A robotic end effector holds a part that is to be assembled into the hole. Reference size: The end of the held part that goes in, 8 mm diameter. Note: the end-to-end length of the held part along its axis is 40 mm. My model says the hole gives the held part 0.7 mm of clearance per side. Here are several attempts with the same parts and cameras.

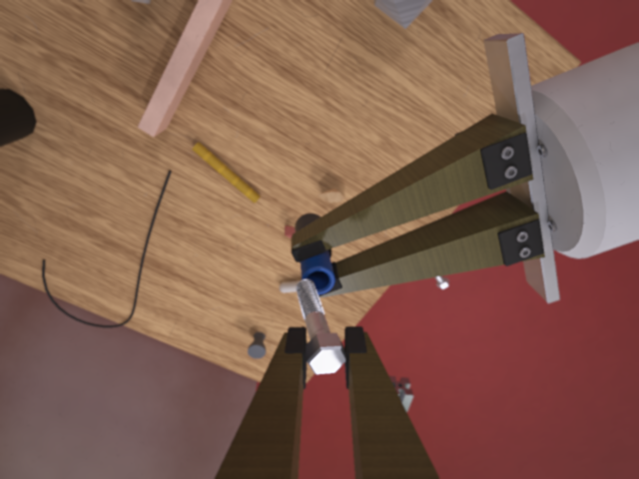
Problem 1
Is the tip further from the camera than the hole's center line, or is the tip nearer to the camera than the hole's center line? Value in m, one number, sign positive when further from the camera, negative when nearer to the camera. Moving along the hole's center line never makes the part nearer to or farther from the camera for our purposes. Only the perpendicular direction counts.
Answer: 0.0009
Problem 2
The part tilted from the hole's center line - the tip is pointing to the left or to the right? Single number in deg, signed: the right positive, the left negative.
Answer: -7.7
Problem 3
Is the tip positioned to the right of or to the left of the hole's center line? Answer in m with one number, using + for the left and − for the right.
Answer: 0.0058
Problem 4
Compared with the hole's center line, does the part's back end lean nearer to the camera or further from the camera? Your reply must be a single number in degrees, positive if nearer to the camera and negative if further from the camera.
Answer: -7.6
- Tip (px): [304, 286]
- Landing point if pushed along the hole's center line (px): [304, 285]
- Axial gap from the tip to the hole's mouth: 0.0008 m

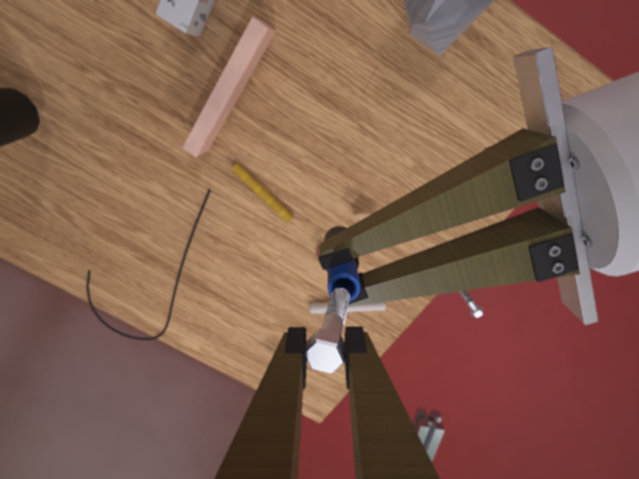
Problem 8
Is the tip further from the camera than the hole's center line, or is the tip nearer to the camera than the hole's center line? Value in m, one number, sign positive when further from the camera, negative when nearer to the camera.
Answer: 0.0028
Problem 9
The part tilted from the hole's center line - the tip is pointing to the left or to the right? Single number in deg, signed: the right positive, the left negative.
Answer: 10.5
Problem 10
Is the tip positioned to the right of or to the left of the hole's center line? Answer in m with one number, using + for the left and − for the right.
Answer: 0.0016
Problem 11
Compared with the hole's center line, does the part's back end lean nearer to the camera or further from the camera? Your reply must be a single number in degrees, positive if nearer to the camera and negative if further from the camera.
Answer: -0.3
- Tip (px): [340, 295]
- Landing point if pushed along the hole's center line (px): [340, 294]
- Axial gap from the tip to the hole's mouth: 0.0008 m
